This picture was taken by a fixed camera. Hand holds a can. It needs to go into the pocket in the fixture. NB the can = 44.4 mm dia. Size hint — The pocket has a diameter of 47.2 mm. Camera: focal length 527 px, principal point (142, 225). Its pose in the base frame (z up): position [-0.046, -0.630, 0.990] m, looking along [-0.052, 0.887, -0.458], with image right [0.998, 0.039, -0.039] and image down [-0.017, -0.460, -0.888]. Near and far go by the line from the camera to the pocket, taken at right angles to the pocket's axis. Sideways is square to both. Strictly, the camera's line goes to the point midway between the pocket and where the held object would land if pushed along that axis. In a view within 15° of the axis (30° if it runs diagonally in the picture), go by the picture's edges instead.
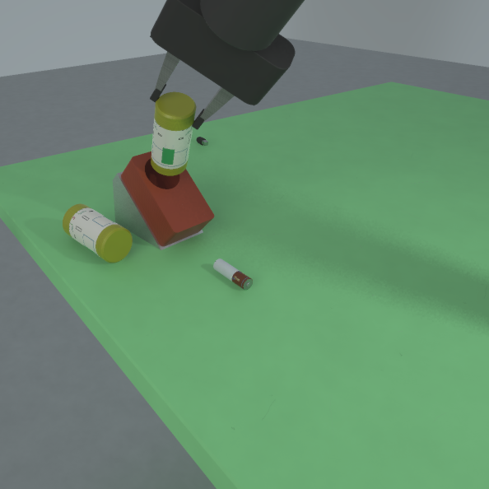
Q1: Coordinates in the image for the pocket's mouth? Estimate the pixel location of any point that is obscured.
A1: (162, 172)
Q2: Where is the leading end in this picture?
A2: (168, 163)
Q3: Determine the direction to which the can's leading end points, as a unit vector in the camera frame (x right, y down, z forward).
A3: [-0.04, 0.60, 0.80]
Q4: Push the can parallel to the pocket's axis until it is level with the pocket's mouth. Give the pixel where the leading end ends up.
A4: (164, 169)
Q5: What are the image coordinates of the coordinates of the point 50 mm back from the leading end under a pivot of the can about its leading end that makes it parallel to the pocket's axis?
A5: (186, 139)
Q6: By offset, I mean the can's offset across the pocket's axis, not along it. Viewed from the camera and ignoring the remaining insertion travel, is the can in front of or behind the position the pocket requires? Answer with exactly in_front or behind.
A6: behind
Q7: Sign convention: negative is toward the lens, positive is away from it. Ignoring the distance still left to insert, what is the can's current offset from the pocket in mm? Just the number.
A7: 7
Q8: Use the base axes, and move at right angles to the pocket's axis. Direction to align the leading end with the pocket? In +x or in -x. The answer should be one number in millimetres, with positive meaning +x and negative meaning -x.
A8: -3
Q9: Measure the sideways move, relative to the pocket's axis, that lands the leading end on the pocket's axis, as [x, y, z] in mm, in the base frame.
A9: [-2.6, -5.8, -2.4]
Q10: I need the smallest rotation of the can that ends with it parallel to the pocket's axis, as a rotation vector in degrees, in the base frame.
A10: [7, 18, 8]
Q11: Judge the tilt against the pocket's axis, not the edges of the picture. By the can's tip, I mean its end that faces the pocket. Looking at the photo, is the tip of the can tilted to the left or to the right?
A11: To the right.
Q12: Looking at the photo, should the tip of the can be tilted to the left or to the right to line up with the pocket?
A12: To the left.
